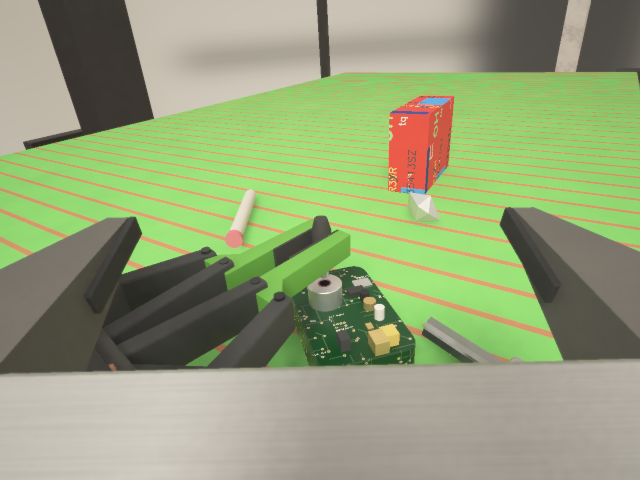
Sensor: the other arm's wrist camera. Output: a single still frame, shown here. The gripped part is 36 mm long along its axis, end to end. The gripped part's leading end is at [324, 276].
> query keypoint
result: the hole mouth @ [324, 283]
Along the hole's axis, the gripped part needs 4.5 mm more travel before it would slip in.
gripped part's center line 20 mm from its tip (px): [322, 245]
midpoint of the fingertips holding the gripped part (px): [330, 236]
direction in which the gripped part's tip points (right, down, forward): [0.05, 0.86, 0.51]
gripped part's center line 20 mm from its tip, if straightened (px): [321, 244]
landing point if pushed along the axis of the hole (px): [324, 283]

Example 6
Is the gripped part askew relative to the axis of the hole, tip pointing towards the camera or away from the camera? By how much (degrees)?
3.1° away
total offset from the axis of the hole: 0.1 mm
